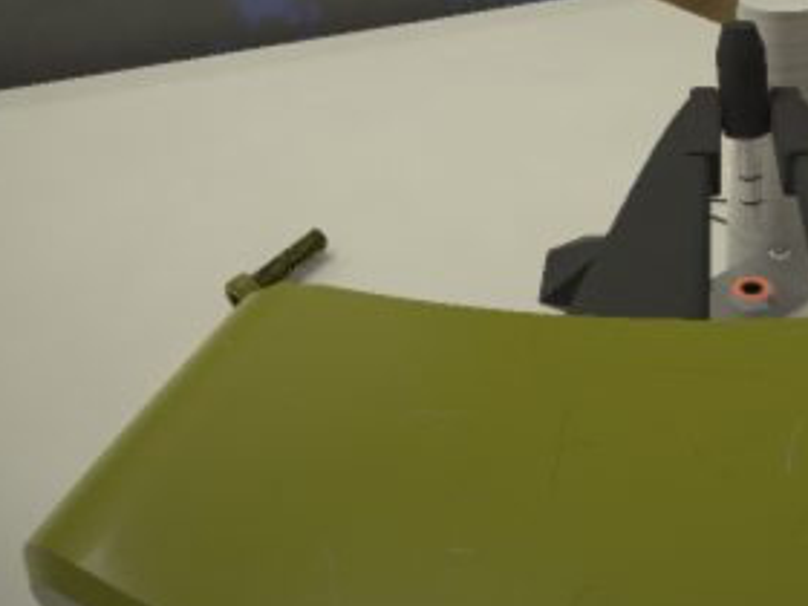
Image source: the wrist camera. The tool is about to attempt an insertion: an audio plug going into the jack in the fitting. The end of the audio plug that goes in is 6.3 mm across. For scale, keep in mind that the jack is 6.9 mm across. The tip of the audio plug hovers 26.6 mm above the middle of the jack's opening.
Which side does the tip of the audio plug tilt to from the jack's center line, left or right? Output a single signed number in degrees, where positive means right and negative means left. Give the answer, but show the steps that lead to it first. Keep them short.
Tip at [754, 227]
50 mm back along its center line: [741, 57]
If it were straight, that would be at [758, 58]
The difference has a component of 17.5 px left
At about 4.04 px/mm, that's 17.5 / 4.04 = 4.3 mm
Its top leans asin(4.3 / 50) = 5° that way, so its tip points right
Final answer: 5

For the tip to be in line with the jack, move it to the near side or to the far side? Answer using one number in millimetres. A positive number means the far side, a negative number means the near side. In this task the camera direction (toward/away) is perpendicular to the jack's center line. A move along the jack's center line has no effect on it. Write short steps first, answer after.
Tip at [754, 227], jack at [751, 288]
Gap along the axis ≈ 26.6 mm
Pushed straight in, it lands at [751, 300]
Its miss has a component of 12.3 px to the near side
Scale that way ≈ 2.07 px/mm
Offset = 12.3 / 2.07 = 5.9 mm
Final answer: 5.9
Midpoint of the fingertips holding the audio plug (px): [744, 106]
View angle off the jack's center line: 51°
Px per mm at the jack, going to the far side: 2.0
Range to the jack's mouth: 21.7 cm
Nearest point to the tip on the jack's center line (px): [754, 215]
